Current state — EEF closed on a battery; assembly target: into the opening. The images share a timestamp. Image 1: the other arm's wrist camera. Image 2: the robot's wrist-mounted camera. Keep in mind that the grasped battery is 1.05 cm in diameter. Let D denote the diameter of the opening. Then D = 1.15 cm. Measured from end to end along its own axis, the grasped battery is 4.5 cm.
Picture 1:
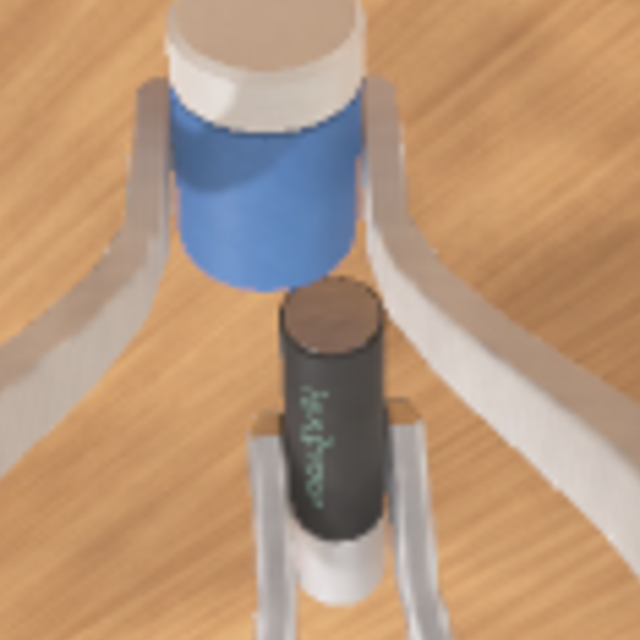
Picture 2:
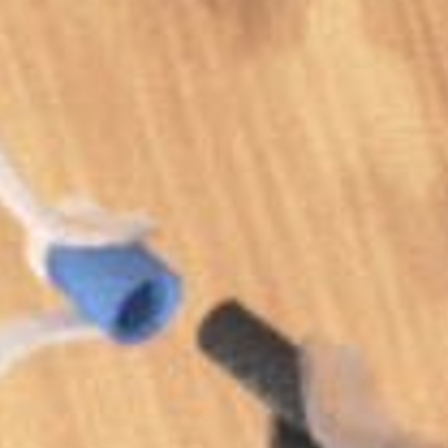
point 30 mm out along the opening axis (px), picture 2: [266, 414]
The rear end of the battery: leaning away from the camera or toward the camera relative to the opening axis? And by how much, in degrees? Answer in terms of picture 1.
away, 1 degree
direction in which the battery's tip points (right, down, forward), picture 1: [-0.03, -0.78, -0.63]
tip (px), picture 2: [217, 324]
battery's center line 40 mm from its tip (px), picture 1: [339, 544]
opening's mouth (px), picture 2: [147, 308]
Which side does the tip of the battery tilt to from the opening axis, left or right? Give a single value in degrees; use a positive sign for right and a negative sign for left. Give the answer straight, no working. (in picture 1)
-2
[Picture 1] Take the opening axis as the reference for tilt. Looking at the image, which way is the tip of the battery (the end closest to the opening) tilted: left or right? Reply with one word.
left
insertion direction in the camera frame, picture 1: [0.01, -0.79, -0.61]
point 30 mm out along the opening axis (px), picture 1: [269, 429]
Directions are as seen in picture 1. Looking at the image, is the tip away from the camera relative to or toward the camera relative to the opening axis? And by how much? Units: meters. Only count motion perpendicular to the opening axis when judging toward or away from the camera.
away, 0.0013 m
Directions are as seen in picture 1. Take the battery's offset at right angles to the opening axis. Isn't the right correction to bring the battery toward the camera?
Yes
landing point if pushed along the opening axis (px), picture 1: [334, 213]
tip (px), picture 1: [331, 314]
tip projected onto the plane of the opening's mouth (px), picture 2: [163, 277]
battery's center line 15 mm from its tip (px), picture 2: [282, 375]
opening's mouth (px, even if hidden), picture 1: [267, 223]
